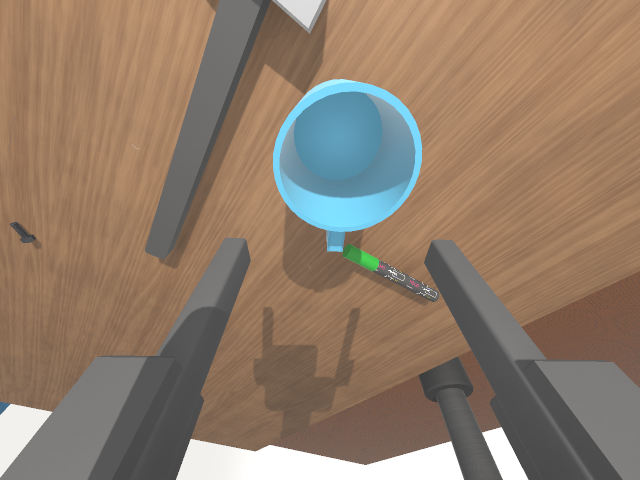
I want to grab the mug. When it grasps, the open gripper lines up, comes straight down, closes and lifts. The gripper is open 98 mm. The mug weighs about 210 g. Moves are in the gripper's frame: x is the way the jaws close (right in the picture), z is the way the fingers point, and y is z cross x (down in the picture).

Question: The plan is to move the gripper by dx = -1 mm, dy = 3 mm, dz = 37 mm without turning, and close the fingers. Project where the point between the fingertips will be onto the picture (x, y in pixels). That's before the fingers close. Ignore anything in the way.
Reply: (332, 220)

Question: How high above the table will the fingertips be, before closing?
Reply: 72 mm

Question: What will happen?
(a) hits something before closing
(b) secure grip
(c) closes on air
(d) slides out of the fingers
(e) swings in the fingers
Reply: d
